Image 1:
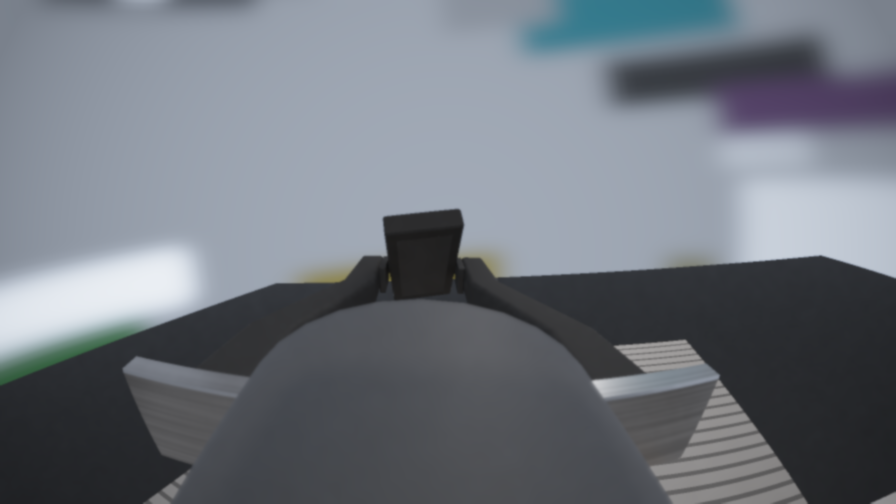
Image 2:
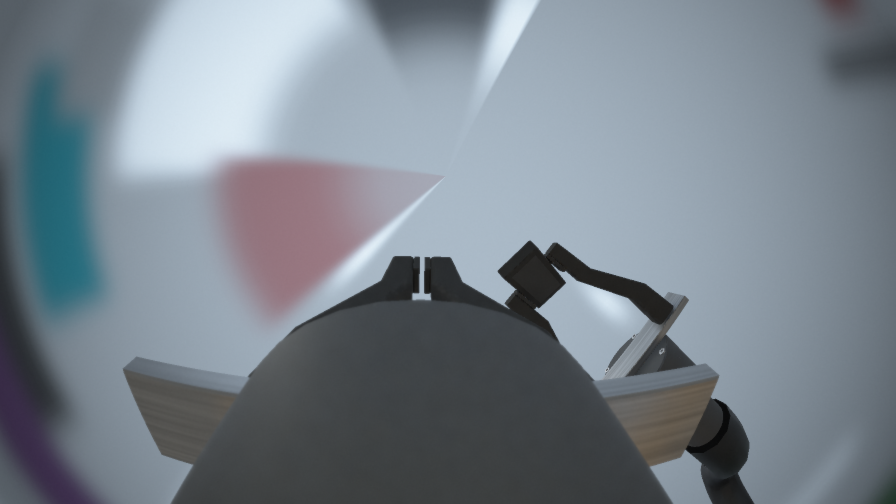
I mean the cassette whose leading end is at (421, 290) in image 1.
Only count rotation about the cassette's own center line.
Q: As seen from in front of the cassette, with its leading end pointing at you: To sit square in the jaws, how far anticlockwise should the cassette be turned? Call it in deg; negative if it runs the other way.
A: 9
